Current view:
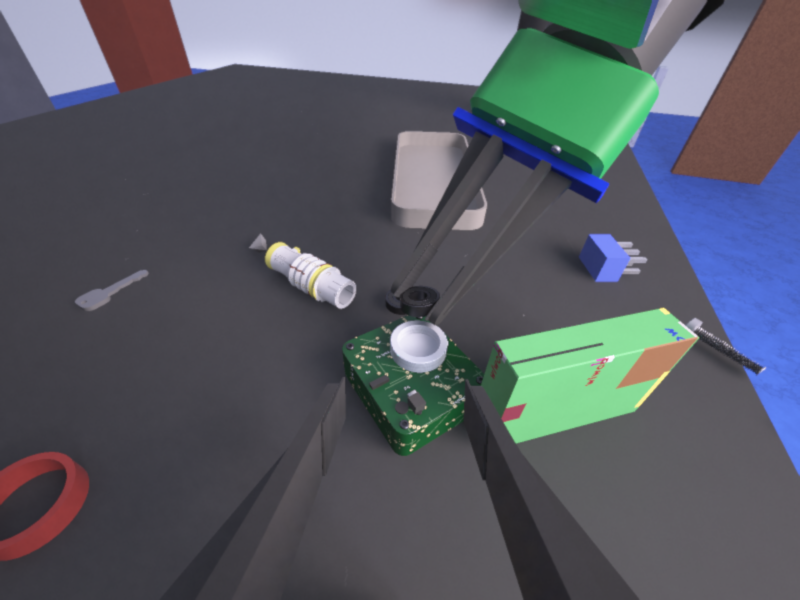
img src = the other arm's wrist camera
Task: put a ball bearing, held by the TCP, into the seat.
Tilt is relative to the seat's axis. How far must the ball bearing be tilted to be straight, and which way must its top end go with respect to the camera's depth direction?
10 degrees, top end toward the camera
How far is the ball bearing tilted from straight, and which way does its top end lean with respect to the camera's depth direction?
10 degrees, top end away from the camera
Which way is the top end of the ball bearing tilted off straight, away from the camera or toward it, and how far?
Away from the camera, 10 degrees
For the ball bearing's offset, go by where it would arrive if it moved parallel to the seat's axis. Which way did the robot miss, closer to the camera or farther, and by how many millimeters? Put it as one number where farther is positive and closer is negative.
+21.3 mm
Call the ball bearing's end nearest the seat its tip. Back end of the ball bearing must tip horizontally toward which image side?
Right
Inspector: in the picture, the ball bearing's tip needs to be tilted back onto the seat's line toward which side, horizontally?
Left
